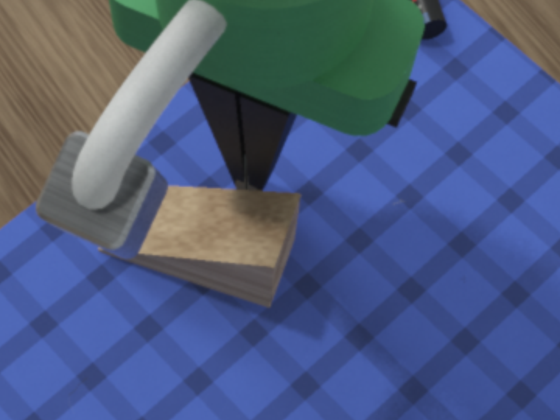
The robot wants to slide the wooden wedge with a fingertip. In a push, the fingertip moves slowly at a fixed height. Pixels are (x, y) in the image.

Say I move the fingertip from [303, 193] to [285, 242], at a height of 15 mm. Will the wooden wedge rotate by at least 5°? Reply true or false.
true
